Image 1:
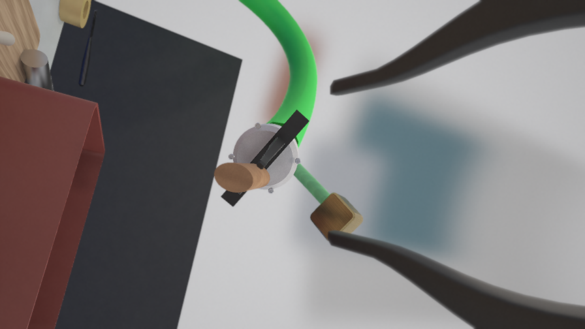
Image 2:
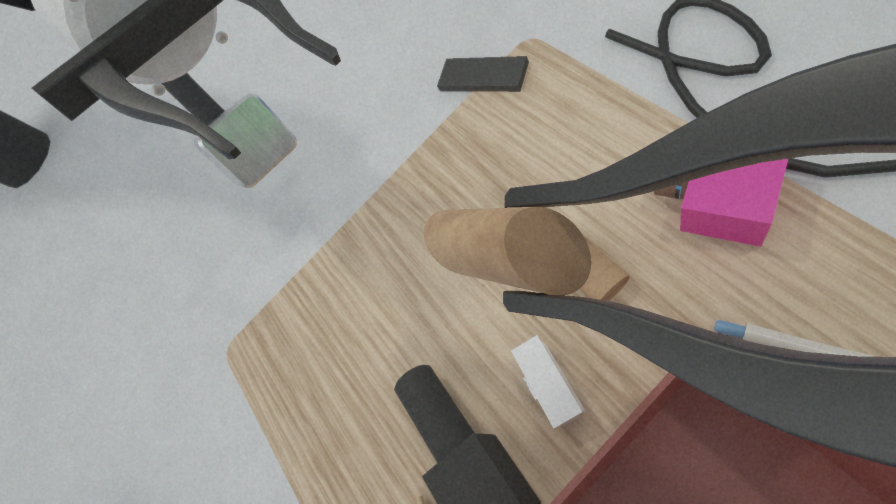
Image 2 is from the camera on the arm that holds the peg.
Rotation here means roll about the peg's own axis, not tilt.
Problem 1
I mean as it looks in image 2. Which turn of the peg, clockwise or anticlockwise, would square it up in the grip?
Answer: anticlockwise

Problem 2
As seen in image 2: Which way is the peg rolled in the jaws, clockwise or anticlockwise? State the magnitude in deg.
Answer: 27° clockwise

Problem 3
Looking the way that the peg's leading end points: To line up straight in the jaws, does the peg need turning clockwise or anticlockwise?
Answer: anticlockwise

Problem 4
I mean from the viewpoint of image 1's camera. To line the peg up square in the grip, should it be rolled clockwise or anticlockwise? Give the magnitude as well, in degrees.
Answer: 27° clockwise
